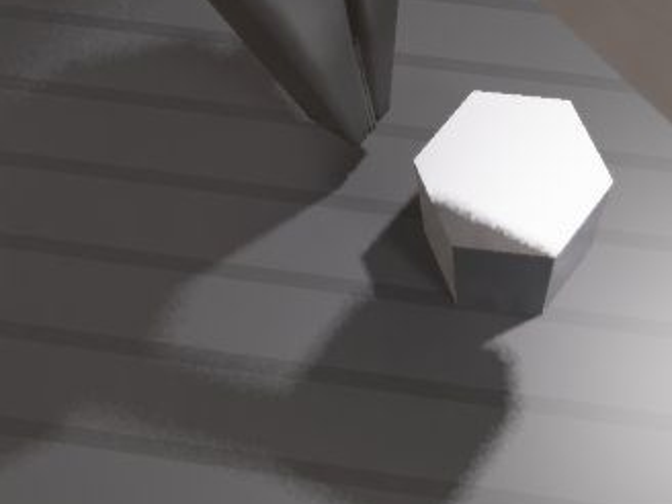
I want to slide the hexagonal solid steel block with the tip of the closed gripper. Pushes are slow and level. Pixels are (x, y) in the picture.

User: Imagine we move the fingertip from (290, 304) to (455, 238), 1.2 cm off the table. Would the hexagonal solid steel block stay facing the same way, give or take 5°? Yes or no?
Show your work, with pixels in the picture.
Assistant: In the picture, it goes mostly right.
The center of mass is at (509, 209). Projected to the push's height, it's at (508, 220).
The push's line passes through the center of mass.
Pushing right, through the center of mass, slides it with almost no turn.
Answer: Yes
